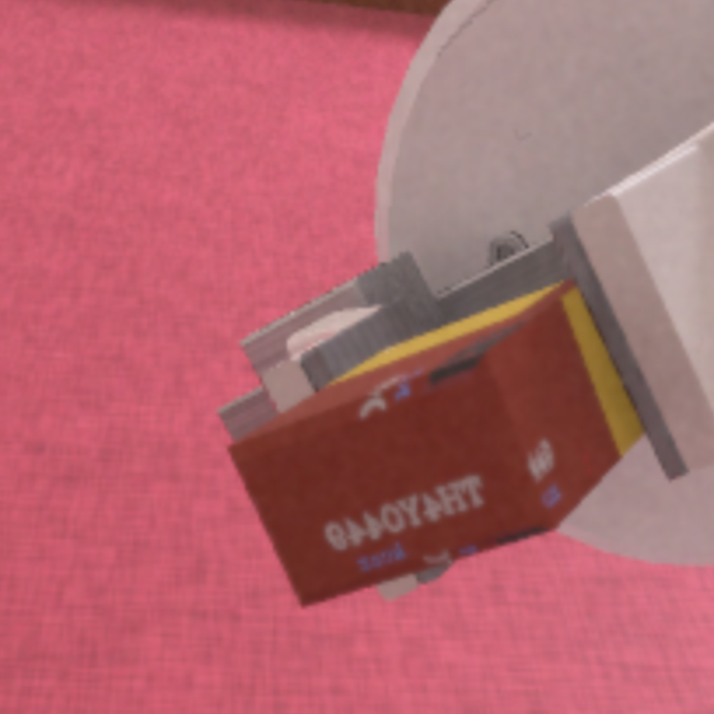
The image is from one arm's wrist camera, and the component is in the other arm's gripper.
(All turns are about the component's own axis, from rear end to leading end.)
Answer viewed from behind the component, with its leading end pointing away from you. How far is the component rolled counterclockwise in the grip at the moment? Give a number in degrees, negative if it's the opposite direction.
+5
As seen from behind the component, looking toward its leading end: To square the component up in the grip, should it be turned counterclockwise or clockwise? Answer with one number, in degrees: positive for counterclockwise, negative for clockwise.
-5
